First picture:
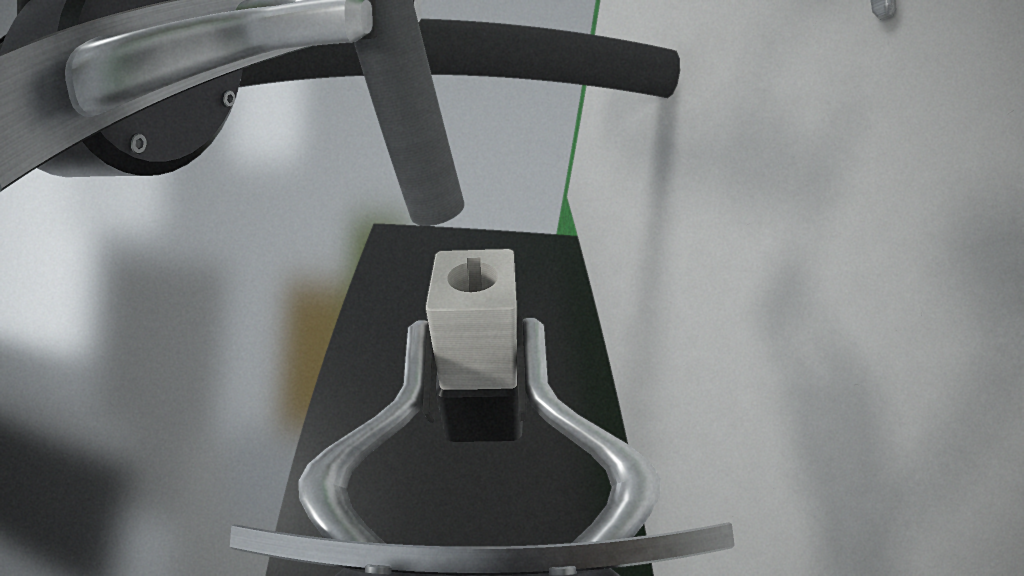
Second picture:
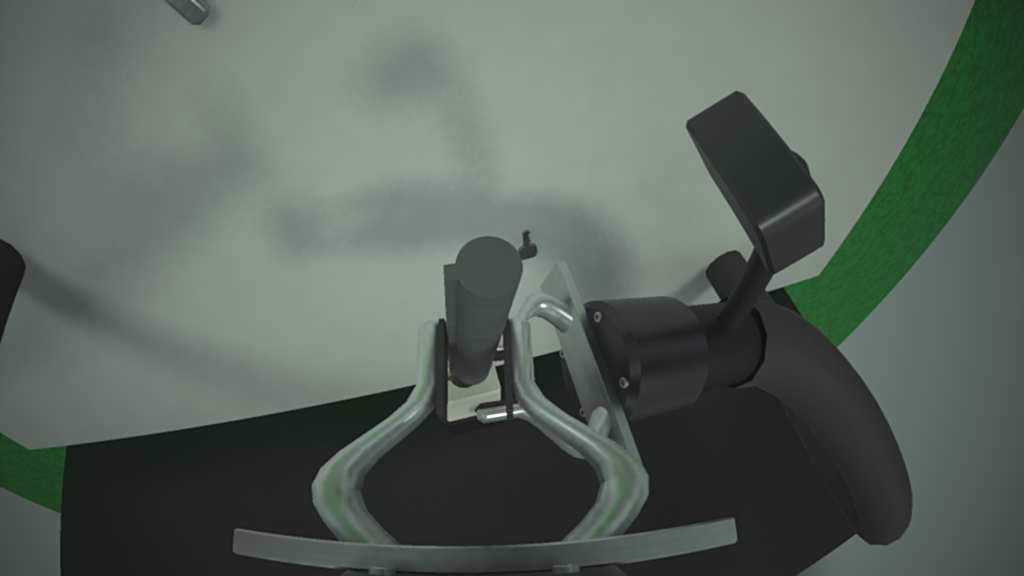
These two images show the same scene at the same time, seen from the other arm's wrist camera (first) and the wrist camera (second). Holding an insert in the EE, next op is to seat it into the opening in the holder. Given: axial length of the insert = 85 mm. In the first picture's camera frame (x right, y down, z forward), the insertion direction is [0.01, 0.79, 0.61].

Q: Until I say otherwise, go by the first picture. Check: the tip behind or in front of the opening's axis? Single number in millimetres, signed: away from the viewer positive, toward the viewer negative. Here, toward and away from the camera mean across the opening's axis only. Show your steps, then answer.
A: The first picture: tip at (437, 209), opening at (472, 276)
The second picture: tip at (472, 367), opening at (464, 373)
Let g be the gap along the axis, d the offset away from the first picture's camera, and s the offset to the right in the first picture
s ≈ -6.7 mm
In the first picture it looks 15.2 mm out along the axis: 0.81 g + 0.59 d + 0.02 s = 15.2
In the second picture it looks 3.2 mm across the axis (right is positive): -0.99 d - 0.14 s = 3.2
Solving: g = 20.6 mm, d = -2.3 mm
Answer: -2.3

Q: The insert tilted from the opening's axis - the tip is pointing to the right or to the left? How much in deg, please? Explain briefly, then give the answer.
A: Tip at (437, 209)
30 mm back along its center line: (399, 81)
If it were straight, that would be at (424, 75)
The difference has a component of 25.2 px to the left
At about 5.2 px/mm, that's 25.2 / 5.2 = 4.8 mm
Its tail end leans asin(4.8 / 30) = 9° that way, so its tip points to the right
Answer: right, 9°

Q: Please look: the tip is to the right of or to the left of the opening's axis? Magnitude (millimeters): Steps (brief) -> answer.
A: Tip at (437, 209), opening at (472, 276)
Gap along the axis ≈ 20.6 mm
Pushed straight in, it lands at (446, 284)
Its miss has a component of 27.3 px to the left
Scale that way ≈ 4.05 px/mm
Offset = 27.3 / 4.05 = 6.7 mm
Answer: left, 6.7 mm

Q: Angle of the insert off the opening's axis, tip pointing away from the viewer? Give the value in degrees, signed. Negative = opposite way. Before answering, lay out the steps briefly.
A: If it were straight, the insert would be seen about 63° from end-on
It's seen about 61° from end-on
Its tail end leans 63 - 61 = 2° toward the viewer, so its tip points away from the viewer
Answer: +2

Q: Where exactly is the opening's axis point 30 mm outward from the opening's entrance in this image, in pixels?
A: (464, 164)

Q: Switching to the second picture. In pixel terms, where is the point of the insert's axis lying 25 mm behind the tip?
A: (475, 350)

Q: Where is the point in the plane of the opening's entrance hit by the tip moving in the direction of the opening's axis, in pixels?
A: (475, 386)

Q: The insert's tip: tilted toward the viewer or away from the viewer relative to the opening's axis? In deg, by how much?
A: away, 9°

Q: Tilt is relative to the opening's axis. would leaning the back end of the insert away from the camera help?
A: yes
